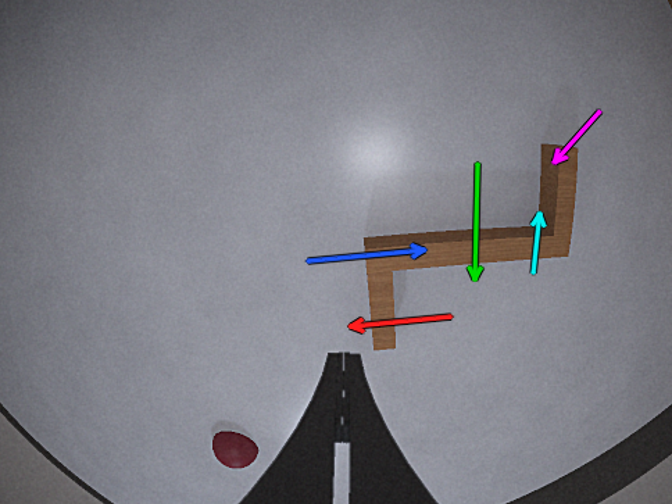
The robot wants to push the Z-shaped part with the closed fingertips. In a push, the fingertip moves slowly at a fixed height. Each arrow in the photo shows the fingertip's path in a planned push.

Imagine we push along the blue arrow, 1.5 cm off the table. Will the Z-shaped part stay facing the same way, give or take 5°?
Yes.

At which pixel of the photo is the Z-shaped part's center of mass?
[473, 245]

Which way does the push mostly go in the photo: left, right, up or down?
right

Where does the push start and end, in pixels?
From [308, 260] to [423, 250]
